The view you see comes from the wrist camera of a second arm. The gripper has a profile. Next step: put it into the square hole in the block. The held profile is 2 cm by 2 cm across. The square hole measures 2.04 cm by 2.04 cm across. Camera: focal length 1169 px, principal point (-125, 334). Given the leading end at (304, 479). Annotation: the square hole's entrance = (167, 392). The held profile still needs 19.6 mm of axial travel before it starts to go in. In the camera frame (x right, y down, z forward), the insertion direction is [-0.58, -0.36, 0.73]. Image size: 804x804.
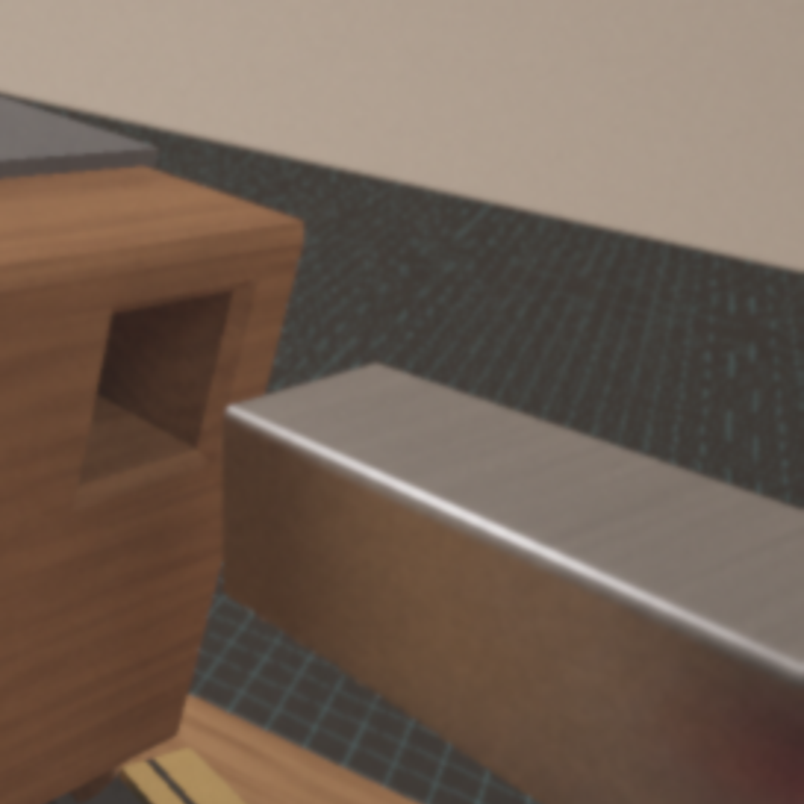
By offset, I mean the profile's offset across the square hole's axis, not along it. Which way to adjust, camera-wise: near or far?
Far.

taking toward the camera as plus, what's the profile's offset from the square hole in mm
+2 mm

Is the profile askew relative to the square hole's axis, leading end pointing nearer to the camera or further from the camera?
further

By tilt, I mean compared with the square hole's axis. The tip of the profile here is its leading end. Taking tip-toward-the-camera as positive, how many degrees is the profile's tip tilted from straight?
-15 degrees

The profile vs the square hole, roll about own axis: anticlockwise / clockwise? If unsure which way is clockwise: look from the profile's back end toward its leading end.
anticlockwise

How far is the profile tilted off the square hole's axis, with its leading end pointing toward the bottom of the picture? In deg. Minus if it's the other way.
2
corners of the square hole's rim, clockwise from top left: (121, 319), (245, 295), (207, 455), (86, 493)
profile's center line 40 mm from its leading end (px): (739, 693)
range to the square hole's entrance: 13.3 cm
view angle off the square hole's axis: 57 deg
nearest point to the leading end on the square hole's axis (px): (319, 472)
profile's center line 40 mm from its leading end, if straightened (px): (774, 730)
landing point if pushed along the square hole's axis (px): (152, 398)
